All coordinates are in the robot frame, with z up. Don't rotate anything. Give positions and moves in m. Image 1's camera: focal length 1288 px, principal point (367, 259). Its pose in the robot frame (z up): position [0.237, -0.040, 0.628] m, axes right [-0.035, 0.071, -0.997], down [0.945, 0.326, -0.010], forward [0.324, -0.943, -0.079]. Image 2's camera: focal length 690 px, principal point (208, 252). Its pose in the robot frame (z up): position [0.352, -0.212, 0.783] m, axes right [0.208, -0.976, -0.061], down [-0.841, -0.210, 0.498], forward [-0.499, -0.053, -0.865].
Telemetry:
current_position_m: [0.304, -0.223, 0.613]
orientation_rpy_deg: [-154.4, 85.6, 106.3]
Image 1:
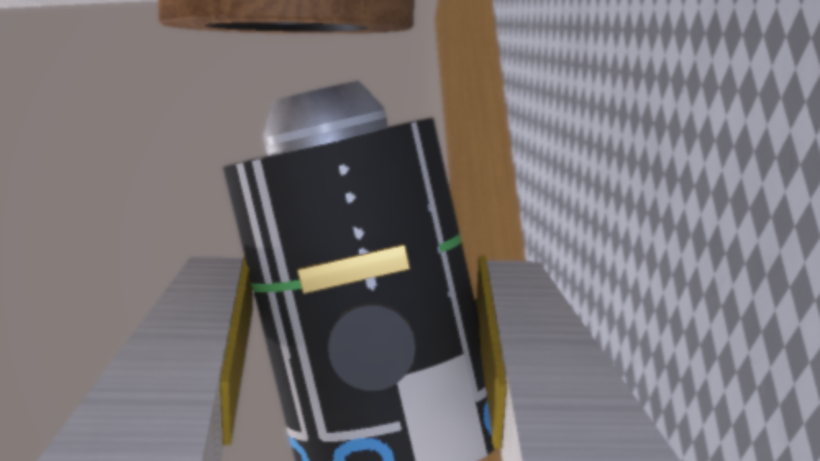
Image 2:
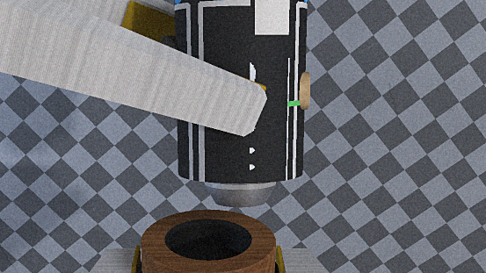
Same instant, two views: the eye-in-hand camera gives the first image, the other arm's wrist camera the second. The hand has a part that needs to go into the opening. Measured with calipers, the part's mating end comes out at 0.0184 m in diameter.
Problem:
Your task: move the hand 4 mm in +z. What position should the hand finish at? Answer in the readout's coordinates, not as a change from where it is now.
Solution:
[0.304, -0.223, 0.617]
